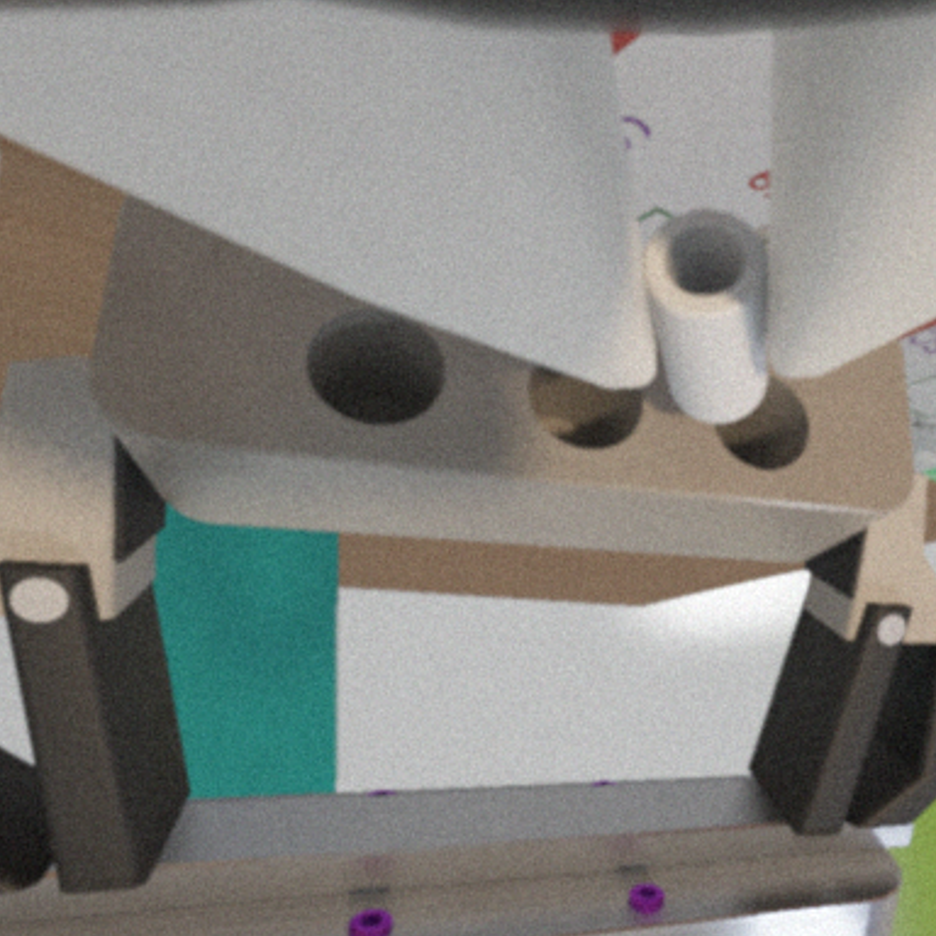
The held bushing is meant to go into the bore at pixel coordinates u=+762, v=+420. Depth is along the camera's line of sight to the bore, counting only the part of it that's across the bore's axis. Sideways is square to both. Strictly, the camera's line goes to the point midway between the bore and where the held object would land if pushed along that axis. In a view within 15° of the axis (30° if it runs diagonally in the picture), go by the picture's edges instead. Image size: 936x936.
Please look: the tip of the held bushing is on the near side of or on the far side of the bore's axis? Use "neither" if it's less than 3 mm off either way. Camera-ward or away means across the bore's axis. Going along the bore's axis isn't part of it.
Near side
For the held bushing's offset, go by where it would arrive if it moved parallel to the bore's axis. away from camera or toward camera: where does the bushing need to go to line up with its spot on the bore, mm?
away from camera, 7 mm
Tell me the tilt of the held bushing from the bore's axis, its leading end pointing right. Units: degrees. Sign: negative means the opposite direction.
+17.7
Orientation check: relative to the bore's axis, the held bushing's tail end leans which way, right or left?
Left
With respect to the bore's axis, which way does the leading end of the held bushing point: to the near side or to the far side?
Far side
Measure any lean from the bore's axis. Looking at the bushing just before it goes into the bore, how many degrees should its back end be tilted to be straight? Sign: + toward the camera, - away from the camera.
-15.3°
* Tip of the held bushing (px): [718, 378]
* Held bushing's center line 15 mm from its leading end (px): [709, 299]
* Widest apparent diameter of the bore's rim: 106 px
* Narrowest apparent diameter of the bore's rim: 88 px
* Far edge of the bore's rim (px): [790, 388]
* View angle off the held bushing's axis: 26.5 degrees
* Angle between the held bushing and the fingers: 4.0 degrees
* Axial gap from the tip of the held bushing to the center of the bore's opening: 11 mm
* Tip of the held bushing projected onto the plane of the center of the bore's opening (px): [683, 420]
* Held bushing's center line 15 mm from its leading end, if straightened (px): [777, 305]
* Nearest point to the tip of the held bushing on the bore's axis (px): [803, 380]
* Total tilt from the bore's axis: 23.2 degrees
